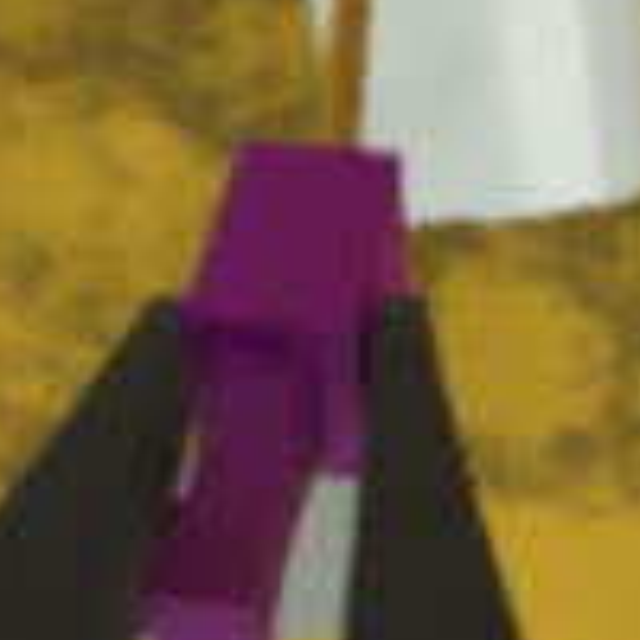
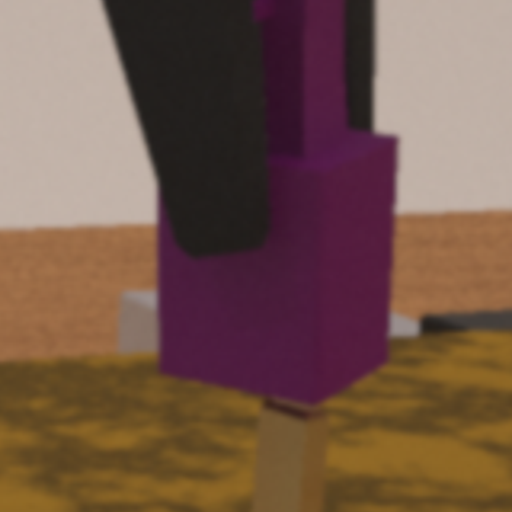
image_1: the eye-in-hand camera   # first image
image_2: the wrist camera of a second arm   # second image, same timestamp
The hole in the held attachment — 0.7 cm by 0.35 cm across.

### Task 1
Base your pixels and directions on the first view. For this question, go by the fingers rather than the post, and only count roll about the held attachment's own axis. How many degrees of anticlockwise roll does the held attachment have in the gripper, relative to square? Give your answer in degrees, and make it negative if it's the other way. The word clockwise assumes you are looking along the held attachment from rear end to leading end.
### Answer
0

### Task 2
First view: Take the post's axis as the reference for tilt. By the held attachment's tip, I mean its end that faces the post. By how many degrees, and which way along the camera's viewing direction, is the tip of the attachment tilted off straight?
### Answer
2° toward the camera

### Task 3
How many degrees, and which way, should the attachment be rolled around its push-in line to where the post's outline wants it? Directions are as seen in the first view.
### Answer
18° clockwise.

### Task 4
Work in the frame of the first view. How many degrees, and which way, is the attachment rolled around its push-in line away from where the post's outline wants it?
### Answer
18° counterclockwise.

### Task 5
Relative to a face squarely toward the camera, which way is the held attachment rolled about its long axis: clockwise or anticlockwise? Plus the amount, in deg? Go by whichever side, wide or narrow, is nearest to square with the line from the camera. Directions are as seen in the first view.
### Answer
Anticlockwise, 15°

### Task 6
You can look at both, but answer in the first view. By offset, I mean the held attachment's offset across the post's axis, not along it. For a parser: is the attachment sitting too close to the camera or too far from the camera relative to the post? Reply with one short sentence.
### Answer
It is too close to the camera.

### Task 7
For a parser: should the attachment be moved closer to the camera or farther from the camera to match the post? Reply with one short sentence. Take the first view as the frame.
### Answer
It should be moved farther from the camera.

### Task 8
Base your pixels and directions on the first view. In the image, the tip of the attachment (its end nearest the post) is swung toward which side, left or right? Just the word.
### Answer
right

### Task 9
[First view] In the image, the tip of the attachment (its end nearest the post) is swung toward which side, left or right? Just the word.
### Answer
right
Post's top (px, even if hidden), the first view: (330, 220)
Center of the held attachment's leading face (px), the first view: (327, 219)
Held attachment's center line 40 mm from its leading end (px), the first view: (215, 604)
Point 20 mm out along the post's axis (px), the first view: (315, 385)
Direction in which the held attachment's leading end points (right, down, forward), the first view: [0.17, -0.63, 0.75]
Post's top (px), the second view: (295, 404)
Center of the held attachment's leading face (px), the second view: (272, 369)
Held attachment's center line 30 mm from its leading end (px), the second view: (280, 37)
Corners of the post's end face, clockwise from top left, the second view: (261, 398), (283, 395), (329, 409), (306, 413)
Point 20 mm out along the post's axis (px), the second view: (312, 184)
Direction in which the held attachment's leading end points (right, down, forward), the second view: [0.04, 0.87, 0.49]
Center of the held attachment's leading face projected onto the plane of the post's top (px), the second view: (270, 399)
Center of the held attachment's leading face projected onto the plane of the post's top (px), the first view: (329, 197)
